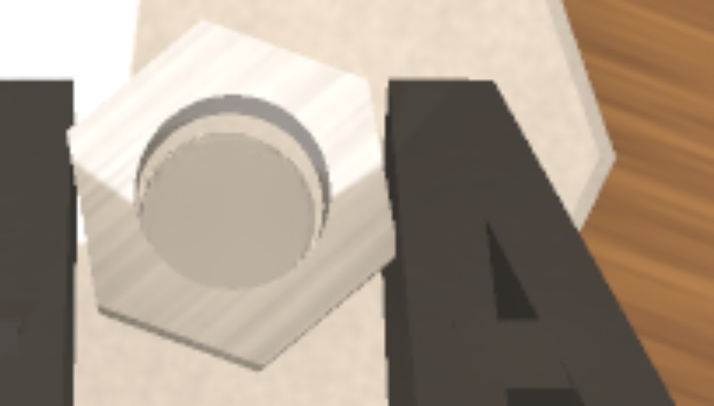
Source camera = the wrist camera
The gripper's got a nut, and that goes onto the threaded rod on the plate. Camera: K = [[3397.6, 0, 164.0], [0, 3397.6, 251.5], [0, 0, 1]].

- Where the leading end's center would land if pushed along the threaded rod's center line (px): [227, 206]

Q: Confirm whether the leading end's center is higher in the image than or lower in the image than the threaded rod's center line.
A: Higher
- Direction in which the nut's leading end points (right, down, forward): [0.00, 0.08, 1.00]

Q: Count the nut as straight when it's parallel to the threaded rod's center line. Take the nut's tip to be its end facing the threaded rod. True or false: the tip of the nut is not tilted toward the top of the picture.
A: True

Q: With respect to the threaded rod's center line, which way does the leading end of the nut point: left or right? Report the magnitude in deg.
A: 1° right
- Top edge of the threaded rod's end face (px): [228, 134]

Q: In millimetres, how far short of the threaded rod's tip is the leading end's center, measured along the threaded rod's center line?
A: Hard to tell when looking along the axis: probably 0 to 8 mm. A look from the side would settle it.
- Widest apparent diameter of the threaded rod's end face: 171 px
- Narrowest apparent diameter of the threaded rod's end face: 170 px
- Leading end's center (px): [229, 206]
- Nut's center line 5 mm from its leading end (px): [231, 196]
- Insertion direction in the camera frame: [-0.01, -0.02, 1.00]
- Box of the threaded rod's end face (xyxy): [142, 134, 313, 305]
